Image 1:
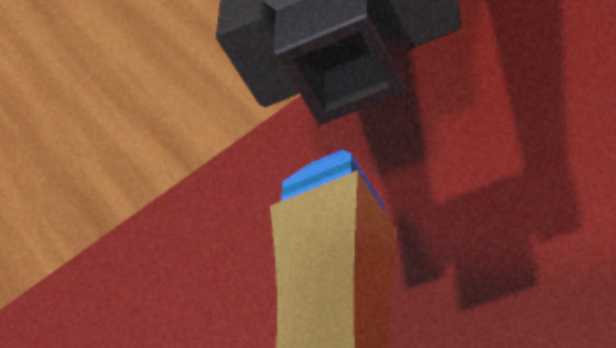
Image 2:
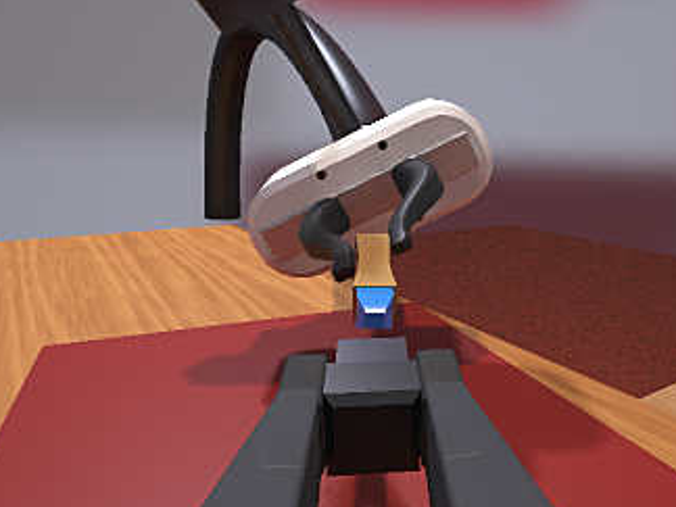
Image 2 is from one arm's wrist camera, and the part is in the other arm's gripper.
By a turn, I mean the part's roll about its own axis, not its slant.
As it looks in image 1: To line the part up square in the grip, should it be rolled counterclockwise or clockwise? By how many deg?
Clockwise, 27.7 deg

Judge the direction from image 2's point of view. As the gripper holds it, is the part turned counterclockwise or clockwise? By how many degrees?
Clockwise, 27.7 deg

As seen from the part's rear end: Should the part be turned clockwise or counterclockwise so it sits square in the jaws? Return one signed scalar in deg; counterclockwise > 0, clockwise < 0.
-27.7
